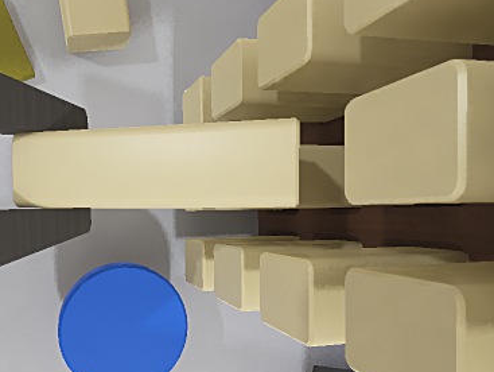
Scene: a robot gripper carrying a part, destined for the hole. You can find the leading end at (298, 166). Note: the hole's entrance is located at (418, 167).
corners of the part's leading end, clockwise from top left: (299, 119), (298, 202), (297, 204), (298, 137)
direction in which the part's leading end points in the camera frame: [0.96, 0.01, -0.28]
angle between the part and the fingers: 47.0°
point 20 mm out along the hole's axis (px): (333, 167)
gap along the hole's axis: 28 mm
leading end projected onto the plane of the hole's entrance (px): (419, 167)
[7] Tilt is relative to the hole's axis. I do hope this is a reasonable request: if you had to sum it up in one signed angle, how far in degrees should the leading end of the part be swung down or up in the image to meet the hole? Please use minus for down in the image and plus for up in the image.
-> -1.8°
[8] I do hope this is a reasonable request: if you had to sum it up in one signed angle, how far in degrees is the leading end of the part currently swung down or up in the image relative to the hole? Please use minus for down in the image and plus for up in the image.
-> +1.8°
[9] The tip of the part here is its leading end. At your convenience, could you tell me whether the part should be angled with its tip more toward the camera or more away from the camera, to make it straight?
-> Away
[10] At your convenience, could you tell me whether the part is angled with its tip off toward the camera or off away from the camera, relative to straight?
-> Toward
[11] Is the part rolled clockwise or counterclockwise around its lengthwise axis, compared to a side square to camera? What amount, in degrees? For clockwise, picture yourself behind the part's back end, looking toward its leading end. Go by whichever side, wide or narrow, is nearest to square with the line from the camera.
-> counterclockwise, 5.4°
